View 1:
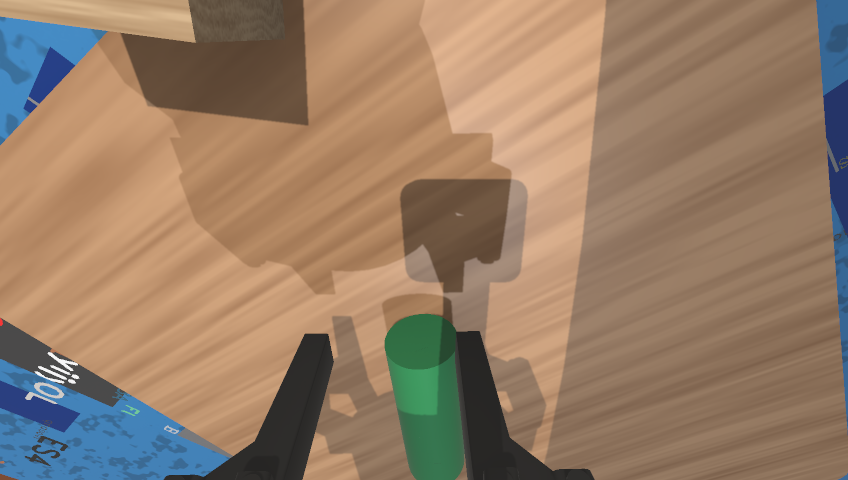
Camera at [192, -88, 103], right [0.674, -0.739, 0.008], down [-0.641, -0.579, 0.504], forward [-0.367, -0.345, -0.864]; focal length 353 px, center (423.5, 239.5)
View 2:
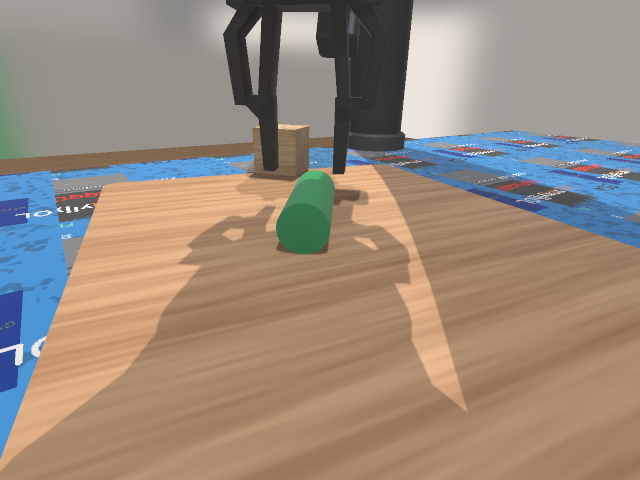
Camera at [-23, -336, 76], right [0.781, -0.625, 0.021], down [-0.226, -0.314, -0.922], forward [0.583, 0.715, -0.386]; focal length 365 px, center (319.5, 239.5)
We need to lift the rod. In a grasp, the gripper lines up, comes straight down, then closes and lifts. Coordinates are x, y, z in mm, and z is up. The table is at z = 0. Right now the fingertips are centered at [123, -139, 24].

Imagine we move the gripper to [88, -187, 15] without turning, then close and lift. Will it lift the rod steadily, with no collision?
Yes.

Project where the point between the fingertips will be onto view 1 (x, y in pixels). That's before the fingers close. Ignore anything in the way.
[428, 429]

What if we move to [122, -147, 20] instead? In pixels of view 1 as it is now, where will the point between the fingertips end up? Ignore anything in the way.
[410, 351]
